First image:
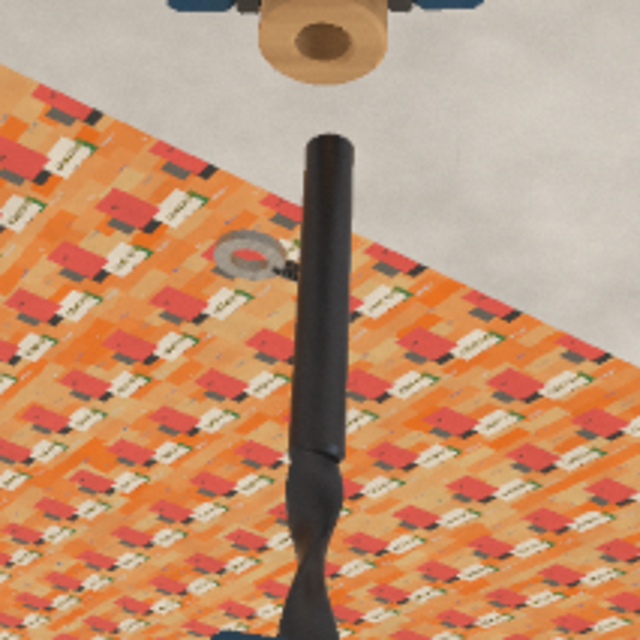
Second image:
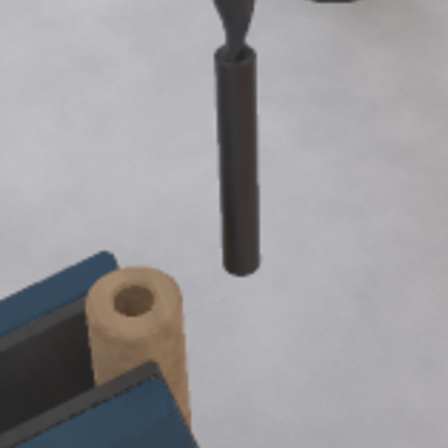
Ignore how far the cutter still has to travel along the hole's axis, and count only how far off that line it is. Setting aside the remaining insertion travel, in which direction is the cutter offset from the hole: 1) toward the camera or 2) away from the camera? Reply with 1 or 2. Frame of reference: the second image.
2

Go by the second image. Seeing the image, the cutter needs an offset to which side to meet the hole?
The left

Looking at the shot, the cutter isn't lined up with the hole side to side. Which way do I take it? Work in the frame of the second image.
Left
